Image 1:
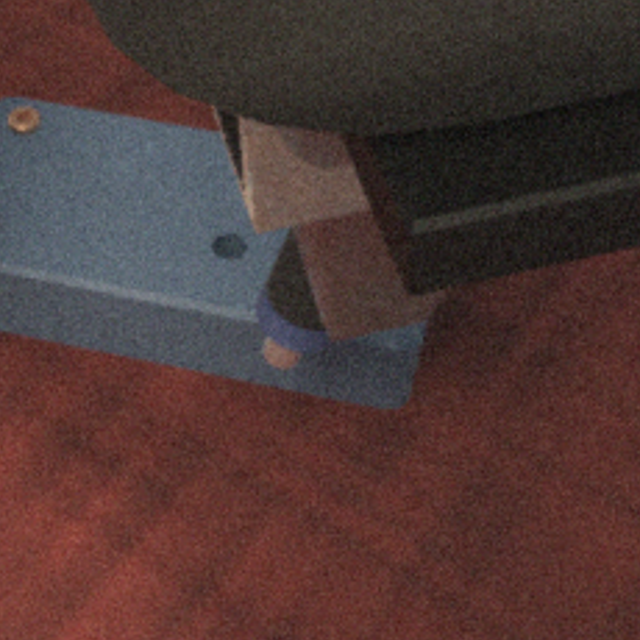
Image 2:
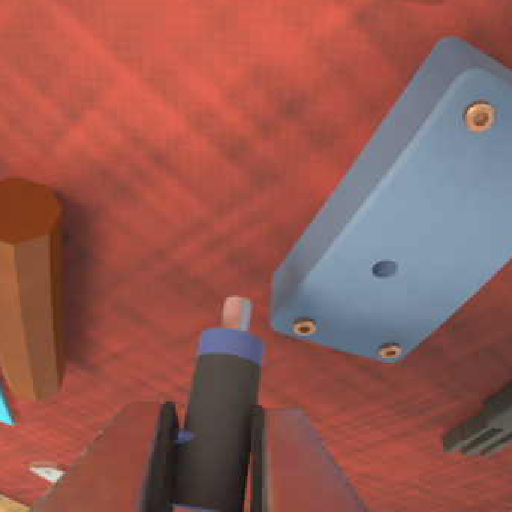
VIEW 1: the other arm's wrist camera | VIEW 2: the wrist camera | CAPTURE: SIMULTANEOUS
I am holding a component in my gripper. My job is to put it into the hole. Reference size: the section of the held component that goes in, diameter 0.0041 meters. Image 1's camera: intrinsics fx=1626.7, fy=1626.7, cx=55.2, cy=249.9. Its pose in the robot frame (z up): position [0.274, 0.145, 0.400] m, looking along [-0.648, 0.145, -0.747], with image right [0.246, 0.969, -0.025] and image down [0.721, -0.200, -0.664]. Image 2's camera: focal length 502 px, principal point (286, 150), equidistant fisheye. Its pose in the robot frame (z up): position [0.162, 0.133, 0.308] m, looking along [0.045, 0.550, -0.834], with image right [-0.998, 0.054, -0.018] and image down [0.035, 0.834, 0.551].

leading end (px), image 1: (280, 353)
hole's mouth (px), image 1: (229, 246)
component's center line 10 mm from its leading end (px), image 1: (307, 298)
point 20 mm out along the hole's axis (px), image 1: (239, 128)
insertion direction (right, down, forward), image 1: [0.02, 0.66, 0.75]
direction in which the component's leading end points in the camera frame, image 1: [-0.18, 0.63, 0.76]
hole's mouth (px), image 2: (384, 269)
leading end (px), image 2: (238, 302)
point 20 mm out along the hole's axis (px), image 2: (401, 372)
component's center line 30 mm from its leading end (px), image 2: (207, 500)
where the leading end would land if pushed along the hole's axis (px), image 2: (243, 264)
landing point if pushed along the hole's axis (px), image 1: (275, 398)
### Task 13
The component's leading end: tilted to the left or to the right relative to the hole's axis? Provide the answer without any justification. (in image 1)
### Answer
left
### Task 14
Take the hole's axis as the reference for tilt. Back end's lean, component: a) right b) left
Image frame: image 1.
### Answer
a
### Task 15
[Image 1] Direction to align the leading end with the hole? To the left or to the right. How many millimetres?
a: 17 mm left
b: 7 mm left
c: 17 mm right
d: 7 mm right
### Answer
b
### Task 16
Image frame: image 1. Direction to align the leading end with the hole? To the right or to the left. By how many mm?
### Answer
left, 7 mm
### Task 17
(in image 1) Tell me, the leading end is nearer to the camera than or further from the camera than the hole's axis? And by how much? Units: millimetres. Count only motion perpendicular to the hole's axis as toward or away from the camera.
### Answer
nearer, 22 mm
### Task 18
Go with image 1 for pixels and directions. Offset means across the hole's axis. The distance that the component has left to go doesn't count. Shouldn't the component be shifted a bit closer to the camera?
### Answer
No
